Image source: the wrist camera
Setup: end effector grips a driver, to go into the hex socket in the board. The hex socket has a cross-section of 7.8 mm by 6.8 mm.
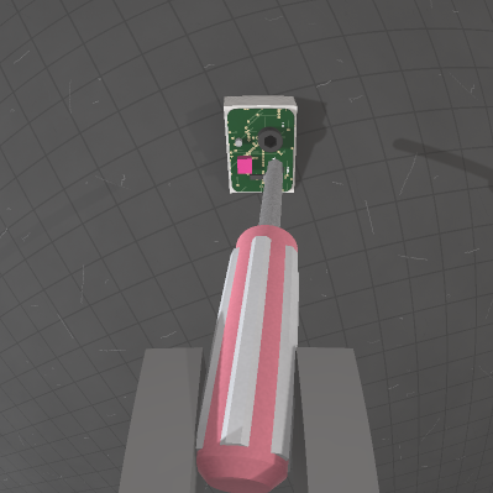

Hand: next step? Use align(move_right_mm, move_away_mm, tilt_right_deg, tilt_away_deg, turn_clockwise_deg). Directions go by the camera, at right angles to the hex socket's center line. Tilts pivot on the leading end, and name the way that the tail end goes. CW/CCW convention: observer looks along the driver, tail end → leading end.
align(0.5, 0.5, 7, -3, 0)
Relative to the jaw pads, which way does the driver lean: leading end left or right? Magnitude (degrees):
Right, 6.2 degrees
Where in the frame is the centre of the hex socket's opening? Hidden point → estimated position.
(270, 141)
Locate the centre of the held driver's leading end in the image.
(275, 165)
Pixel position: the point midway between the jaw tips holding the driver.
(249, 372)
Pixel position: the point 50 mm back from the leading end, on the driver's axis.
(269, 225)
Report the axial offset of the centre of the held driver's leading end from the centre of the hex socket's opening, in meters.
0.0412 m
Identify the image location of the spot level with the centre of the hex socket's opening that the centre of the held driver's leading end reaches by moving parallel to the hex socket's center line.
(269, 140)
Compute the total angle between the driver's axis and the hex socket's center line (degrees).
7.8 degrees
